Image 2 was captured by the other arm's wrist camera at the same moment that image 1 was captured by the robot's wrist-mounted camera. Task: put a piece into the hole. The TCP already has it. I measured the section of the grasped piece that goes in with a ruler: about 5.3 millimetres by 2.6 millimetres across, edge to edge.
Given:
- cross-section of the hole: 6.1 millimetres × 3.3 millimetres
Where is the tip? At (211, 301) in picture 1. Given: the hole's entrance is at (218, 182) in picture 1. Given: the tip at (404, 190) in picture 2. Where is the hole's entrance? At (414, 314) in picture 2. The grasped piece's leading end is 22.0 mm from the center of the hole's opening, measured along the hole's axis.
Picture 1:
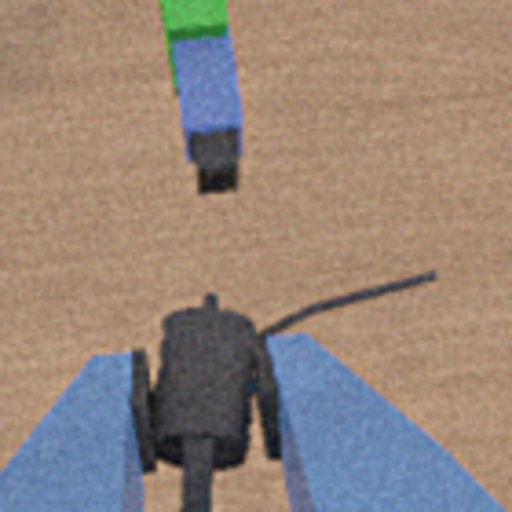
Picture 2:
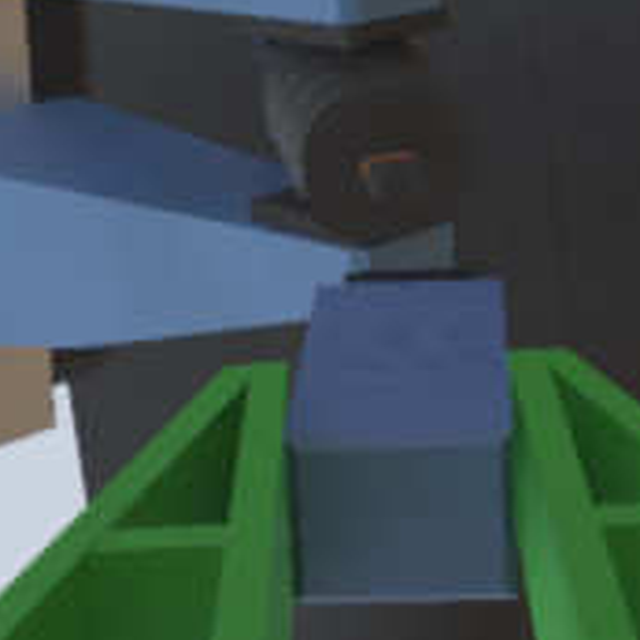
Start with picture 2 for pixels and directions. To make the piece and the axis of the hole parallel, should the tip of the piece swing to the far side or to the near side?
Near side

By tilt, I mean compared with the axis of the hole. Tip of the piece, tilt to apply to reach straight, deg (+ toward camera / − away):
7.3°

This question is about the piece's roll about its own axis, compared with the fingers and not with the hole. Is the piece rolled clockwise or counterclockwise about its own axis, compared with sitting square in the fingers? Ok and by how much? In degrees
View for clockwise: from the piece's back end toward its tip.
Clockwise, 1.7 degrees

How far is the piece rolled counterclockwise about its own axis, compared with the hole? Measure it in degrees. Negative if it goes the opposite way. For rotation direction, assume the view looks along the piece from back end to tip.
-0.4

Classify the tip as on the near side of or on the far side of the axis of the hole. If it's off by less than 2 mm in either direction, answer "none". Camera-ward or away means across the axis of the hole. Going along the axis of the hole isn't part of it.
Near side

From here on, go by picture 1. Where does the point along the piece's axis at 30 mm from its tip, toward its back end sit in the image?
(198, 471)

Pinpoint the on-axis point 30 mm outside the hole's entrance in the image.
(238, 348)

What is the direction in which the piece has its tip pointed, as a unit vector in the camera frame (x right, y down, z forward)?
[0.08, -0.89, 0.44]

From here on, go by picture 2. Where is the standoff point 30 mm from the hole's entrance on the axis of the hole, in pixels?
(422, 205)

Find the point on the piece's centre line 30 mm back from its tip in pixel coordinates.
(330, 72)

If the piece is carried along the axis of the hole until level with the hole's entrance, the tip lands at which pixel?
(396, 268)

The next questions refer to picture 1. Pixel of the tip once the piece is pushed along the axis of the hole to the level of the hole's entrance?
(197, 181)
